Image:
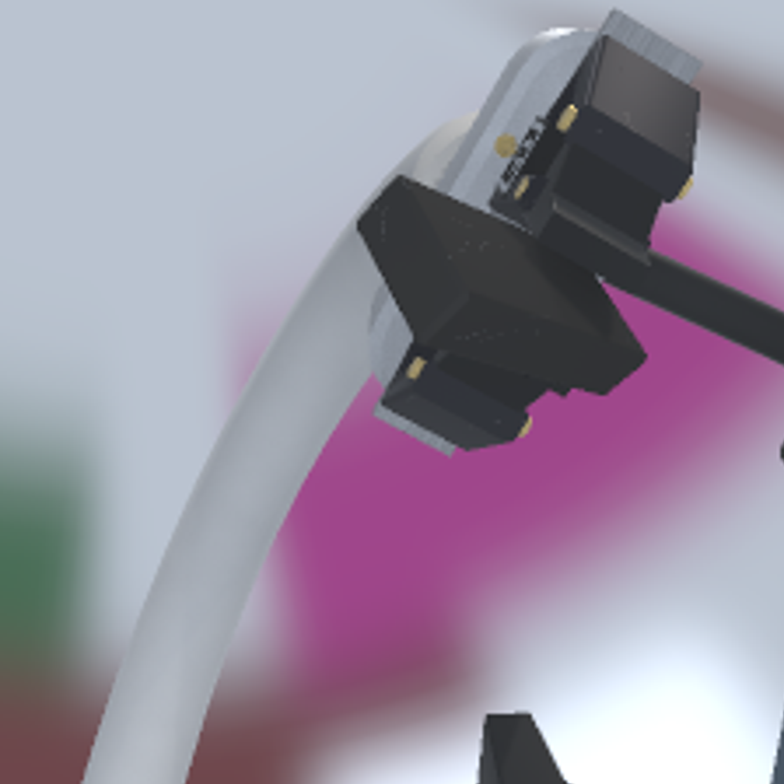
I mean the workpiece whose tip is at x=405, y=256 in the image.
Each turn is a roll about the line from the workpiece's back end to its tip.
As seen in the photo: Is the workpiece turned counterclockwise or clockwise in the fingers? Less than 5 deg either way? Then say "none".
clockwise
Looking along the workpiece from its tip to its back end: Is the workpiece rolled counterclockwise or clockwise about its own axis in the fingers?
clockwise
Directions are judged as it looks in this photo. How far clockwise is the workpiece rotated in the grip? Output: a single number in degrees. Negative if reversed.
18
